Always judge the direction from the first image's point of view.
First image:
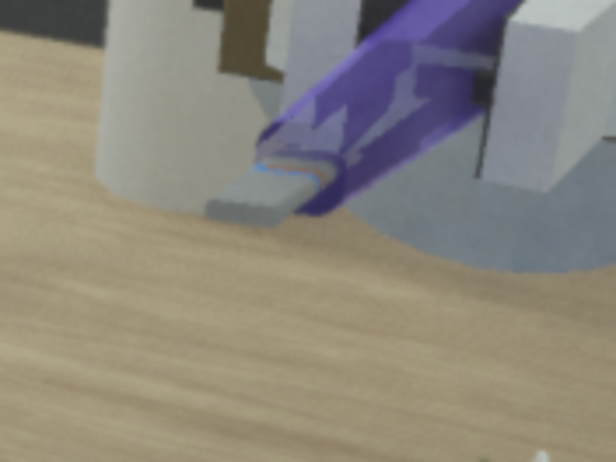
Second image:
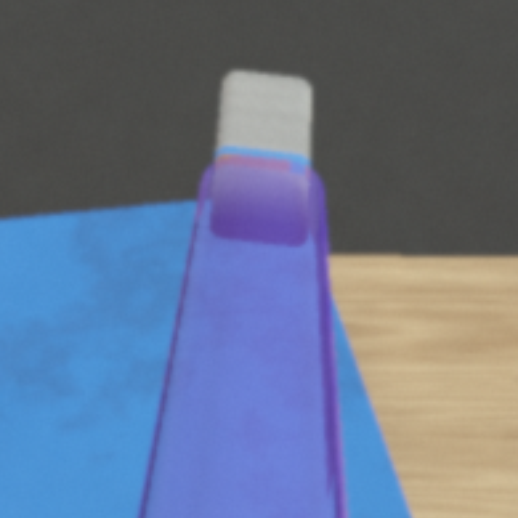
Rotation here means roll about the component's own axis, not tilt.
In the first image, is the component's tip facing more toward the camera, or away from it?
Toward

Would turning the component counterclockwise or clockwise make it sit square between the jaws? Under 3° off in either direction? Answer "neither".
Clockwise
